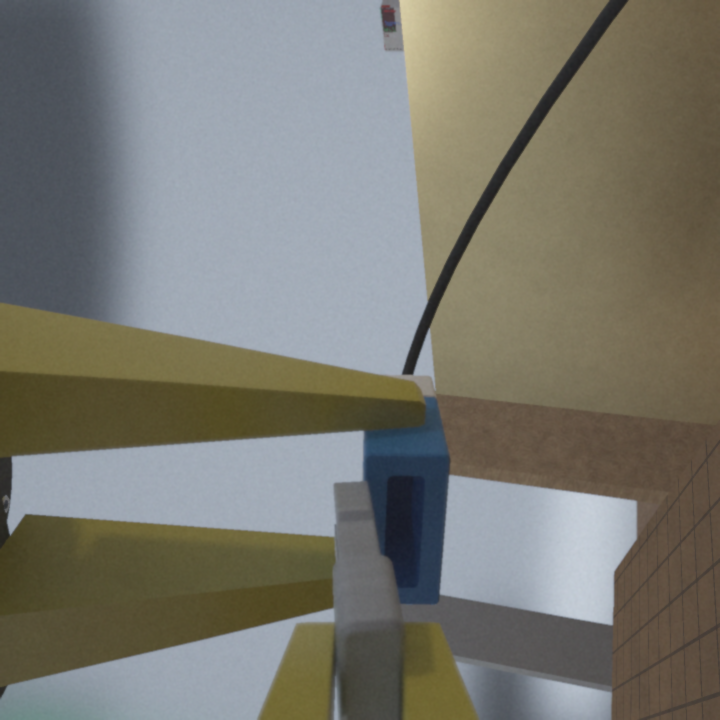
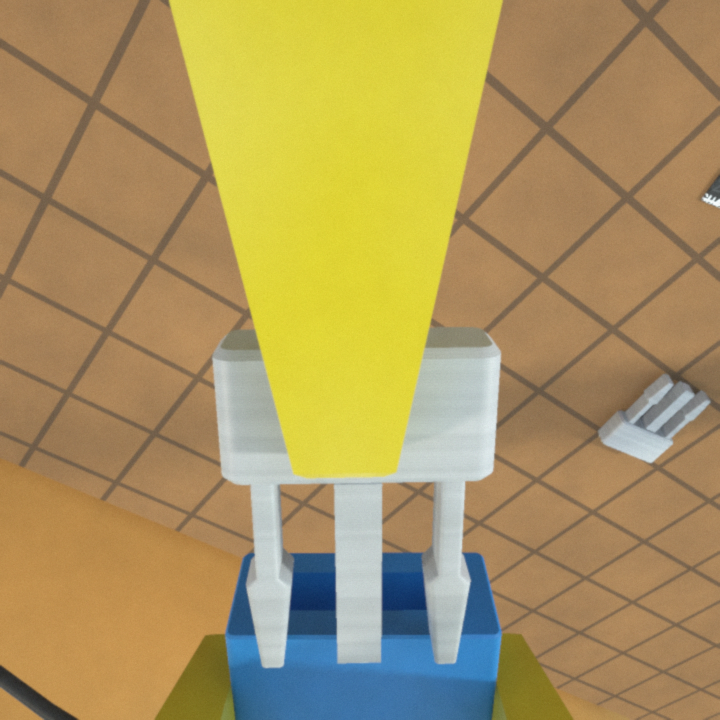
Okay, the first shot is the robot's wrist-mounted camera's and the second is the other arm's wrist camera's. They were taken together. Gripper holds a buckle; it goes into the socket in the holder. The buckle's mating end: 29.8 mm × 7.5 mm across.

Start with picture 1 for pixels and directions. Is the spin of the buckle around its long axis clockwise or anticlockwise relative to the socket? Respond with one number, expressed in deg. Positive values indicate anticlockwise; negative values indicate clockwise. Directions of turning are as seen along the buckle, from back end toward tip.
1

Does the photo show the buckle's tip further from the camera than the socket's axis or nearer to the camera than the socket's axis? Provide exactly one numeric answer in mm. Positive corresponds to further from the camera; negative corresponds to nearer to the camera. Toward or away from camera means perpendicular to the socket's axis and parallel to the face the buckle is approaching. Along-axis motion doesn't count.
-1.2

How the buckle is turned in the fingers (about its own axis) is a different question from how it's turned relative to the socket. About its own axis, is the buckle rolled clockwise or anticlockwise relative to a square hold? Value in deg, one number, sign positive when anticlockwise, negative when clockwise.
0

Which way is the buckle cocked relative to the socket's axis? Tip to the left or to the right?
left
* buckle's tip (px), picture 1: [351, 532]
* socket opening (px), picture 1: [403, 533]
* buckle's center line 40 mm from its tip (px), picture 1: [368, 676]
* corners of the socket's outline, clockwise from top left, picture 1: [387, 475], [425, 476], [418, 588], [382, 587]
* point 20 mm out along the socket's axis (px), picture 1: [408, 595]
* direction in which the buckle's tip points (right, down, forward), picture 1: [-0.09, -0.38, 0.92]
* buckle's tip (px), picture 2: [358, 645]
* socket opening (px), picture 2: [363, 590]
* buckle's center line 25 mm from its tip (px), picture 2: [357, 490]
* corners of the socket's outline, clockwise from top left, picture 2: [270, 572], [455, 572], [462, 610], [263, 610]
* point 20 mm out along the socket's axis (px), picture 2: [362, 485]
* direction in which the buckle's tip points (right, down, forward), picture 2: [0.00, 0.95, 0.32]
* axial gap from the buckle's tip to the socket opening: 0.9 mm
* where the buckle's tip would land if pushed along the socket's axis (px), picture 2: [358, 650]
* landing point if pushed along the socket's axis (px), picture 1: [351, 530]

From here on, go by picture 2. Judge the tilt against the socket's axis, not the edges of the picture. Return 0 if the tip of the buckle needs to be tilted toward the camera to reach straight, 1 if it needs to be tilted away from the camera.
1

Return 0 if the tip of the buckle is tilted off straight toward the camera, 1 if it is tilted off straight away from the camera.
0
